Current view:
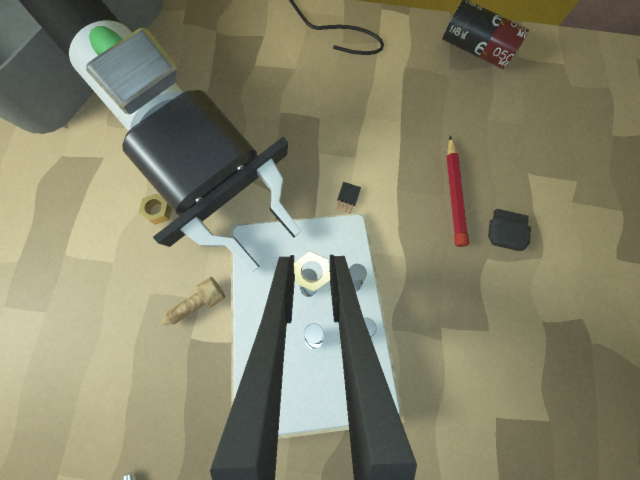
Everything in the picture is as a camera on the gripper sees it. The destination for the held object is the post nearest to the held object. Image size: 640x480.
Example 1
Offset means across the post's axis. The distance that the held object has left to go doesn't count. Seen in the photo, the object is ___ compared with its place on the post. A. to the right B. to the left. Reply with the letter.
A
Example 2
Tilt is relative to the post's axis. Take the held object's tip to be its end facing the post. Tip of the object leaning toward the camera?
No
